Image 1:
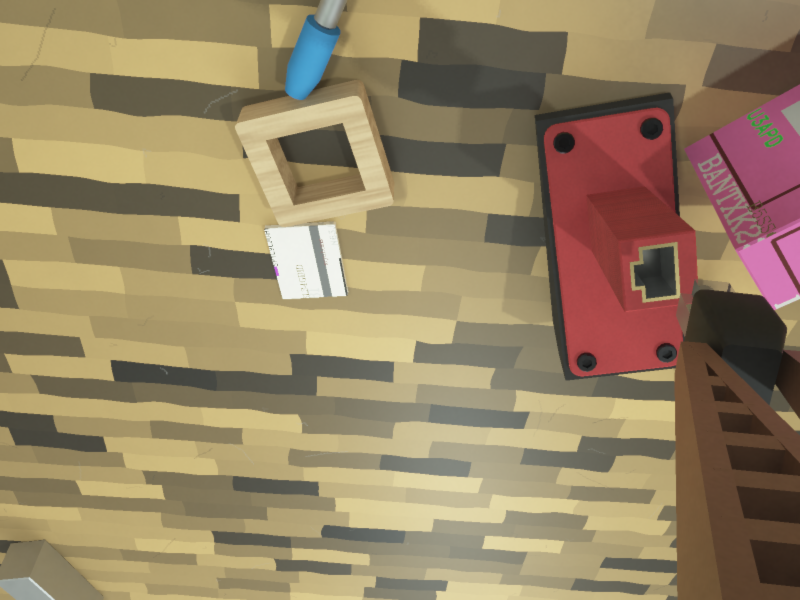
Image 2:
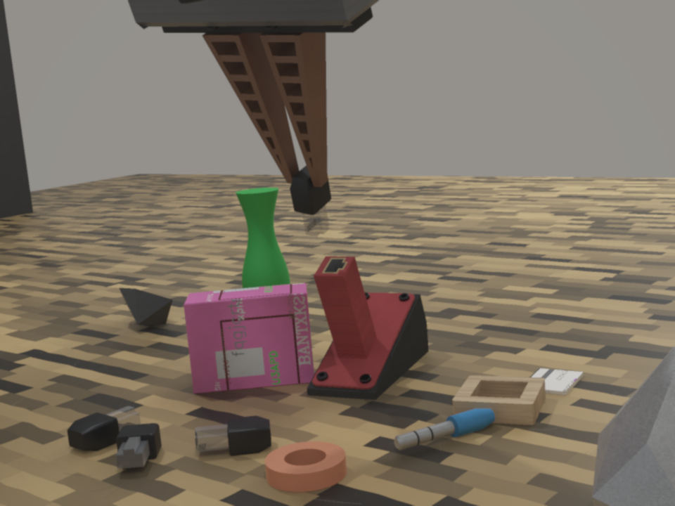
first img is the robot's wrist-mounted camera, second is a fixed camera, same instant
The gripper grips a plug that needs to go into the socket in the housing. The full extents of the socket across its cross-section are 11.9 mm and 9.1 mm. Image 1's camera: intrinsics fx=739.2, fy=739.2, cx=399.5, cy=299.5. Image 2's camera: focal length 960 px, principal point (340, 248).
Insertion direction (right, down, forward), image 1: [0.10, -0.33, 0.94]
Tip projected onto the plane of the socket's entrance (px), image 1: (679, 276)
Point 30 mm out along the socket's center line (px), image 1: (695, 318)
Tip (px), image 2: (317, 230)
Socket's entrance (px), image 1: (659, 272)
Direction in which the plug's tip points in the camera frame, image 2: [0.14, 0.83, 0.55]
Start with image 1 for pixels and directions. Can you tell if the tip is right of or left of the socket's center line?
Right
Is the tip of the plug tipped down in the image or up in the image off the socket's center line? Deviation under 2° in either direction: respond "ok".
ok
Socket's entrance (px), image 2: (334, 265)
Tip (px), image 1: (705, 306)
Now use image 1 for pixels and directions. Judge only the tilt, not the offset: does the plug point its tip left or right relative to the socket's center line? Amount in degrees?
Right, 5°
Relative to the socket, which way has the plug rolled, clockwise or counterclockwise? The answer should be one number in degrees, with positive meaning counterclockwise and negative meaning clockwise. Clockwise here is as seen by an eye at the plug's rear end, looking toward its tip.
-13
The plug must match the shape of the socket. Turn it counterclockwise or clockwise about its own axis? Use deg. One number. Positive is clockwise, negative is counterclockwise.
-13
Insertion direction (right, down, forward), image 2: [0.23, 0.83, 0.52]
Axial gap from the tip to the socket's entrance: 20.9 mm
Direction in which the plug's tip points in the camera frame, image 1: [0.19, -0.35, 0.92]
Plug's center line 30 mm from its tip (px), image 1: (739, 370)
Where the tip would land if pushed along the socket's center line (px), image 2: (327, 263)
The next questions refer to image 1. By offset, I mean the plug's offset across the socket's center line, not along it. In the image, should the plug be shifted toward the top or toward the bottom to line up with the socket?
Toward the top
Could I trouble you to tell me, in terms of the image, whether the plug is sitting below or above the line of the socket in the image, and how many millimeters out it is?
Below, 0.8 mm
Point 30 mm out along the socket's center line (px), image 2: (320, 216)
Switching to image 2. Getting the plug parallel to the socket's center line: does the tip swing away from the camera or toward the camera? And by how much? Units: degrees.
Toward, 2°
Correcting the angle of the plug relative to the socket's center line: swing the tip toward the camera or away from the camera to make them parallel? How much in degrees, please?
Toward, 2°
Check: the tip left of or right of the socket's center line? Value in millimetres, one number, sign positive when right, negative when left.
-3.1
